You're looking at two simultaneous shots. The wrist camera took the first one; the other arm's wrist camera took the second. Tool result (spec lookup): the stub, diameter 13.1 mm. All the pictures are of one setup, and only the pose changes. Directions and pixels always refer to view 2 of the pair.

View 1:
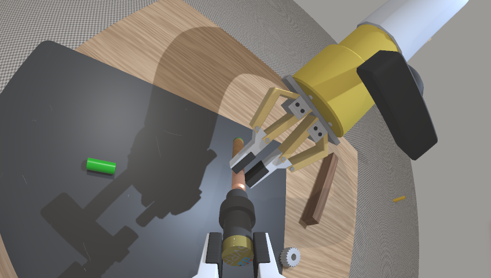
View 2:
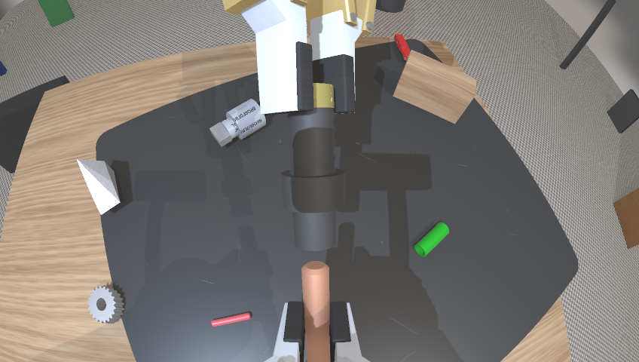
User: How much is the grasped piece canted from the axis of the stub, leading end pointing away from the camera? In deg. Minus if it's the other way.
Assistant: 0

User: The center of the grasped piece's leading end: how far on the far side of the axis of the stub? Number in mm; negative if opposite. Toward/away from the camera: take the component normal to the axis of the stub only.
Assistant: 1.5
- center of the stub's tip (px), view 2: (315, 265)
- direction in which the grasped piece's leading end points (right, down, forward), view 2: [0.03, 0.98, 0.19]

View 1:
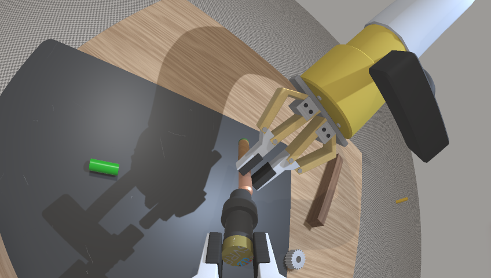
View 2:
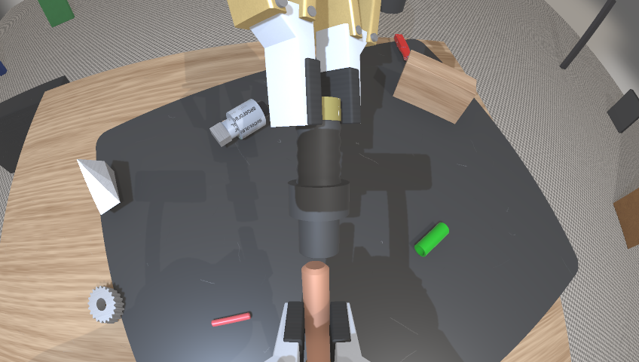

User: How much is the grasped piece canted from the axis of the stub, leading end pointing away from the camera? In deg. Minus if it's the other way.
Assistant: -1

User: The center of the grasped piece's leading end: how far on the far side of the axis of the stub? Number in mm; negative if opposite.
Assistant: 4.2
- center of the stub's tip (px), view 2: (315, 265)
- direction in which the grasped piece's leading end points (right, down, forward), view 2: [0.01, 0.99, 0.16]

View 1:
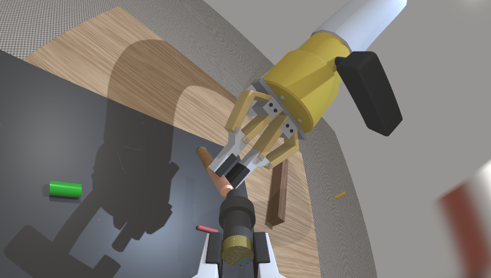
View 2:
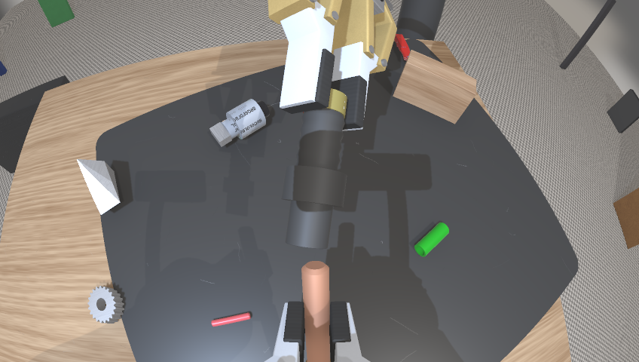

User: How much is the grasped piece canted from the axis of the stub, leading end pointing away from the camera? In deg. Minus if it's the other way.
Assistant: -16

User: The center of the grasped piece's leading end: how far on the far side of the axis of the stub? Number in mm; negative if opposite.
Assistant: -3.2
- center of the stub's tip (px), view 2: (315, 265)
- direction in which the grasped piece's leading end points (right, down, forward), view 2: [-0.13, 0.99, -0.11]

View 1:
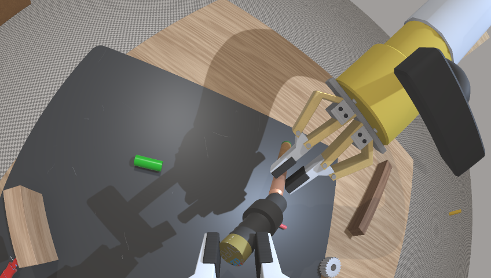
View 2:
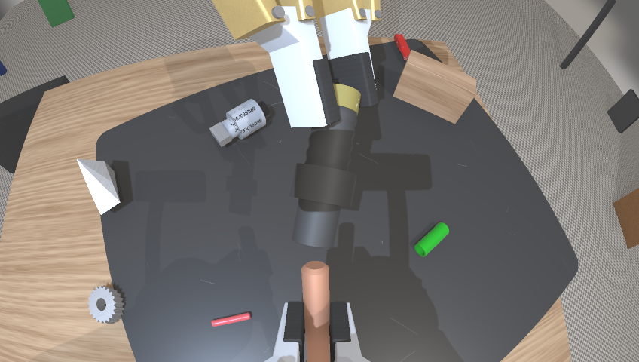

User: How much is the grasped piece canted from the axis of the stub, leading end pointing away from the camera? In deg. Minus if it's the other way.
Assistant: -12

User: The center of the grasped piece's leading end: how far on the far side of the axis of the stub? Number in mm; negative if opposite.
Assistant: -2.7
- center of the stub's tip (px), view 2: (315, 265)
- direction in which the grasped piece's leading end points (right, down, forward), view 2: [-0.18, 0.98, -0.04]
